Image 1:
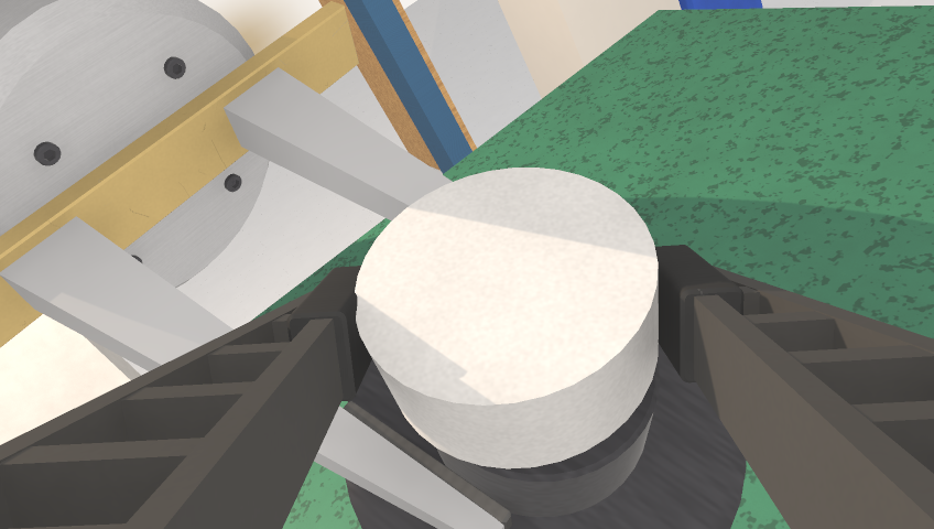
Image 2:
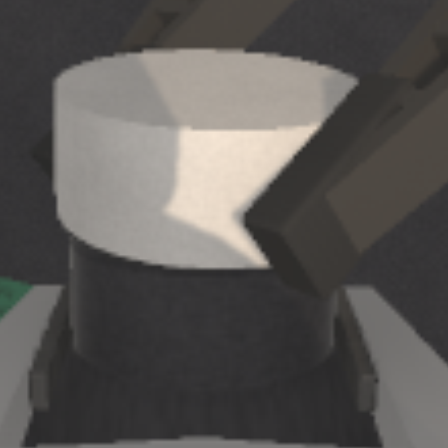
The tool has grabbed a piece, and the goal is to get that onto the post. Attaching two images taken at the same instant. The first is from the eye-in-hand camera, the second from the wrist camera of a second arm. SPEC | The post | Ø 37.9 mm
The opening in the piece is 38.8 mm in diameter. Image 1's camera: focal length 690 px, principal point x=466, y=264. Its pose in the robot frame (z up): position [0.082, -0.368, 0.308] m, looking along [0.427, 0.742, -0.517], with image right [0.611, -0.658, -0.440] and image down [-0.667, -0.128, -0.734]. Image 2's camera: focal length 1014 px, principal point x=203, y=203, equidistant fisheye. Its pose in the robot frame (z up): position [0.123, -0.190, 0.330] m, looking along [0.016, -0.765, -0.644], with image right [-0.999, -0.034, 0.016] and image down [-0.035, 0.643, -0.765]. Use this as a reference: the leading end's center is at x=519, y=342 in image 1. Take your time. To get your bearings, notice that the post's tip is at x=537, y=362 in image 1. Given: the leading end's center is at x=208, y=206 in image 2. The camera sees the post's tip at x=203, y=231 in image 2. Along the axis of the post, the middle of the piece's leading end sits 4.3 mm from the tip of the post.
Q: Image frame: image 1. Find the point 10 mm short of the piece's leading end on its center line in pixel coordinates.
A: x=508, y=302

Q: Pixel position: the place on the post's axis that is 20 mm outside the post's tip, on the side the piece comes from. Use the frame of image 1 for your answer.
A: x=536, y=287

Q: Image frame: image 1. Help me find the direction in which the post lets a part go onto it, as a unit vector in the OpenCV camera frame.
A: [0.09, 0.62, 0.78]

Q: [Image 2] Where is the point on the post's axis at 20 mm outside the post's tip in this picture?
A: x=204, y=90

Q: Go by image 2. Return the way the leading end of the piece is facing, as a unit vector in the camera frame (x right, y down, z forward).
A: [-0.03, 0.93, 0.36]

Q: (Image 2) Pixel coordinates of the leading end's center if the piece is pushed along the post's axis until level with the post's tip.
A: x=207, y=237

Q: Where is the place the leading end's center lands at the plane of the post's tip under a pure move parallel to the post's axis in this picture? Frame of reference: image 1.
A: x=520, y=356

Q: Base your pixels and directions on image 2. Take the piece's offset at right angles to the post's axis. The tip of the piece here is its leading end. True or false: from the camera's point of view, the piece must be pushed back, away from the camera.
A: True

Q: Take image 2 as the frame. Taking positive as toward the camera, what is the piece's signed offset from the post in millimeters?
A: +2.9 mm

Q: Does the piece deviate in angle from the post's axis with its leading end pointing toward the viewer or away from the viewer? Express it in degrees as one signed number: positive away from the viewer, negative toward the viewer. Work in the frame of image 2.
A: 8
